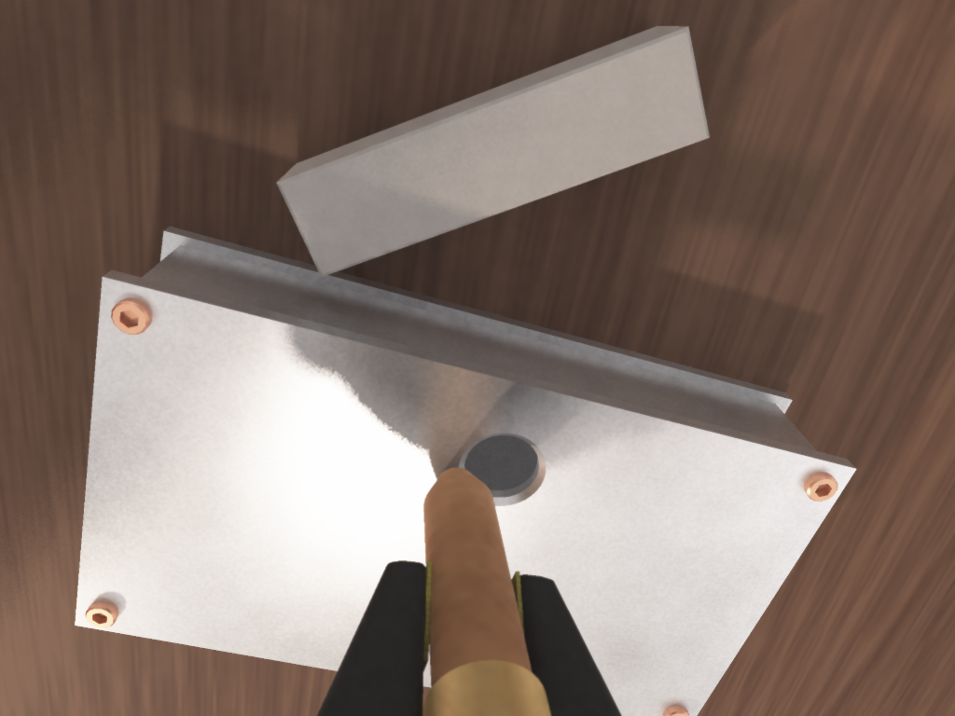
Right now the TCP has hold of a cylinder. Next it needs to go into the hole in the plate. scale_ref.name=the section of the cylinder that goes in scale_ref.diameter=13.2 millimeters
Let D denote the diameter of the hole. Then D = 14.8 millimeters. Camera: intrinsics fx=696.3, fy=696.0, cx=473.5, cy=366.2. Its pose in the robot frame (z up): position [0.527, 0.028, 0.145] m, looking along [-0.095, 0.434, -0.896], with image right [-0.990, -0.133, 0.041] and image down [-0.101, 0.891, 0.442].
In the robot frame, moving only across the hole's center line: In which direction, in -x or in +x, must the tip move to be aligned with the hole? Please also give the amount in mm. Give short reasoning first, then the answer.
Move right ≈ 9.3 mm, along [-0.98, -0.20, 0.00]
Move away from the camera ≈ -1.9 mm, along [-0.20, 0.98, 0.00]
x: 9.3 × -0.98 + -1.9 × -0.2 = -8.7 mm
Answer: -x, 8.7 mm
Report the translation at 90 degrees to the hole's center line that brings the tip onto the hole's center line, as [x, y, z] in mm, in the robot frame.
[-8.7, -3.7, 0.0]
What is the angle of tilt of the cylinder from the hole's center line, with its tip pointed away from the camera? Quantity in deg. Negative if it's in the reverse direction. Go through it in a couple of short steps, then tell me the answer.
If it were straight, the cylinder would be seen about 36° from end-on
It's seen about 31° from end-on
Its back end leans 36 - 31 = 5° toward the camera, so its tip points away from the camera
Answer: +5
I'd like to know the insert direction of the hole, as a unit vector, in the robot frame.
[0.00, 0.00, -1.00]
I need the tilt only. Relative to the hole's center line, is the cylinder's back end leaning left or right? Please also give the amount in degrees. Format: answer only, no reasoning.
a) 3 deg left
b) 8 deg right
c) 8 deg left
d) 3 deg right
d
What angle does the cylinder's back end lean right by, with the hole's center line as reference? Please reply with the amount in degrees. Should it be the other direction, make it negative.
+3
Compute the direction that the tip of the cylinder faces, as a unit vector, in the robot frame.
[0.04, 0.09, -1.00]
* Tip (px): [455, 484]
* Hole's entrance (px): [502, 470]
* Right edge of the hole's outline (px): [539, 467]
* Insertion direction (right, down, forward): [-0.04, -0.44, 0.90]
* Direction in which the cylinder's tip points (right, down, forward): [-0.09, -0.37, 0.93]
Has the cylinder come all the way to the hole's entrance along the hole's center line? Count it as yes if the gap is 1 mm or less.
Yes
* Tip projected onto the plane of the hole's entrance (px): [455, 482]
